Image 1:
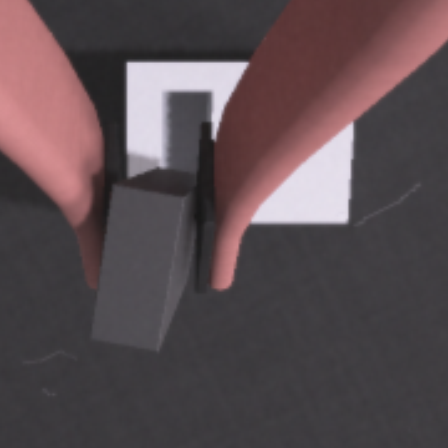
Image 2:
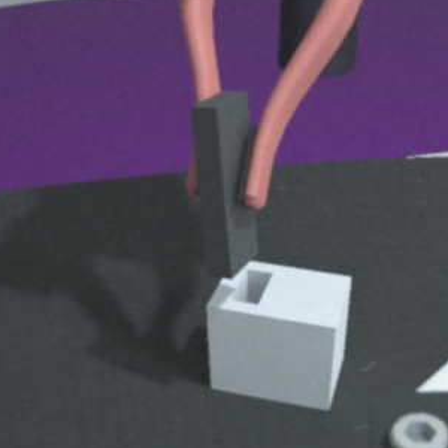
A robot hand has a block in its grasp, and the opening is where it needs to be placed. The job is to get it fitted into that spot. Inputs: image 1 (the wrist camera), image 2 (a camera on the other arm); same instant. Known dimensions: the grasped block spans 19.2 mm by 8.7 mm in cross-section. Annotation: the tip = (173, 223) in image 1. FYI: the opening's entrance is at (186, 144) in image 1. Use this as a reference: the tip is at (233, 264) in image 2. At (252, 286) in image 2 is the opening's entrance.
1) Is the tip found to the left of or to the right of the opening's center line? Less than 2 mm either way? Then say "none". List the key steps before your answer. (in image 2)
Tip at (233, 264), opening at (252, 286)
Gap along the axis ≈ 16.4 mm
Pushed straight in, it lands at (234, 305)
Its miss has a component of 18.4 px to the left
Scale that way ≈ 2.88 px/mm
Offset = 18.4 / 2.88 = 6.4 mm
Answer: left

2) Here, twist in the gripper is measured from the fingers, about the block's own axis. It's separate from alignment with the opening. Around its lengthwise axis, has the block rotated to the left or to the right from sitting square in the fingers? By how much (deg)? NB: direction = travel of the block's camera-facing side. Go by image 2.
left, 9°

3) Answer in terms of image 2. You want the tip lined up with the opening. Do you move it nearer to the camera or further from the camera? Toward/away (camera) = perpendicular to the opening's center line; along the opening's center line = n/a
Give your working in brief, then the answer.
Tip at (233, 264), opening at (252, 286)
Gap along the axis ≈ 16.4 mm
Pushed straight in, it lands at (234, 305)
Its miss has a component of 19.2 px nearer to the camera
Scale that way ≈ 1.67 px/mm
Offset = 19.2 / 1.67 = 11.5 mm
Answer: further

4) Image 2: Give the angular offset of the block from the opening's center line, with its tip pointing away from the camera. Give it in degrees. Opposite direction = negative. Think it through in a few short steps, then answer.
Tip at (233, 264)
50 mm back along its center line: (220, 115)
If it were straight, that would be at (233, 119)
The difference has a component of 5.5 px further from the camera
At about 1.18 px/mm, that's 5.5 / 1.18 = 4.7 mm
Its tail end leans asin(4.7 / 50) = 5° that way, so its tip points nearer to the camera
Answer: -5

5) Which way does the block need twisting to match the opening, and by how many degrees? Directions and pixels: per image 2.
Counterclockwise, 9°

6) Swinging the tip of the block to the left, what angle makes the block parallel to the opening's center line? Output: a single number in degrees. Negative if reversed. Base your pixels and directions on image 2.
4

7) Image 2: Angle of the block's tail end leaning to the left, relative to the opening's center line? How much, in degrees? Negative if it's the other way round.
4
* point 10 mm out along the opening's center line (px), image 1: (188, 149)
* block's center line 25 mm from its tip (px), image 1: (160, 239)
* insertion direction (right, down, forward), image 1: [0.00, -0.28, 0.96]
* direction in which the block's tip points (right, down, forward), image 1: [0.10, -0.22, 0.97]
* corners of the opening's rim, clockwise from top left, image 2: (247, 268), (273, 273), (258, 304), (230, 300)
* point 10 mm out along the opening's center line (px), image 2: (252, 262)
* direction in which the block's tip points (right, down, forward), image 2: [0.01, 0.87, 0.50]
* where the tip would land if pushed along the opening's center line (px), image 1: (172, 209)
